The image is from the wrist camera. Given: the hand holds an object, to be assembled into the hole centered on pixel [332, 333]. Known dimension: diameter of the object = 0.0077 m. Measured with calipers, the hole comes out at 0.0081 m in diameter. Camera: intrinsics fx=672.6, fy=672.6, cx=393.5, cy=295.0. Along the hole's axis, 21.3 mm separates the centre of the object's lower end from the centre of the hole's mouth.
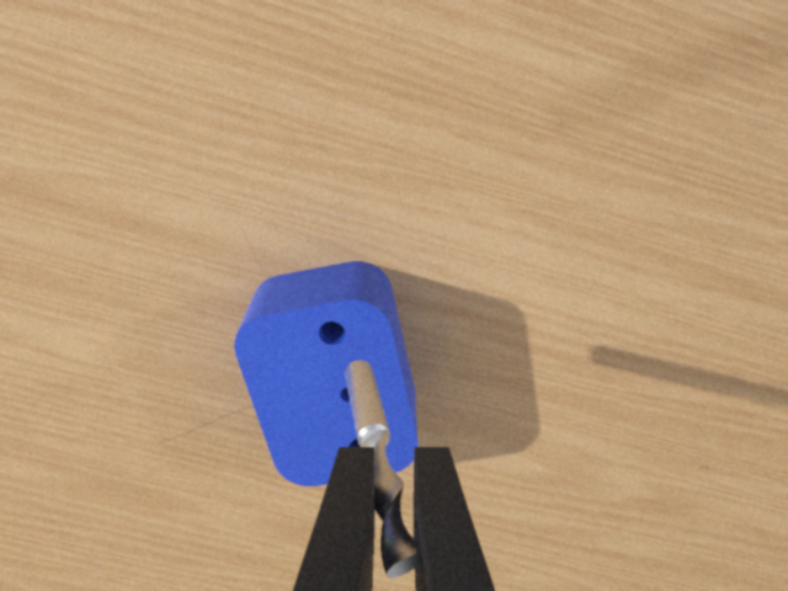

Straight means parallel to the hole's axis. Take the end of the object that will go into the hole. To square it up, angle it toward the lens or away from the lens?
Toward the lens
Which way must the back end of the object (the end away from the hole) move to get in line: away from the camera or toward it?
Away from the camera
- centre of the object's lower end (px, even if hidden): (358, 371)
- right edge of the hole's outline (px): (345, 335)
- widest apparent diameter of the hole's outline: 27 px
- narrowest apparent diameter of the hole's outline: 23 px
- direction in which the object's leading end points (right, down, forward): [-0.17, -0.41, 0.90]
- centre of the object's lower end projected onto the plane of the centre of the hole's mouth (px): (361, 333)
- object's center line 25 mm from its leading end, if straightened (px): (353, 426)
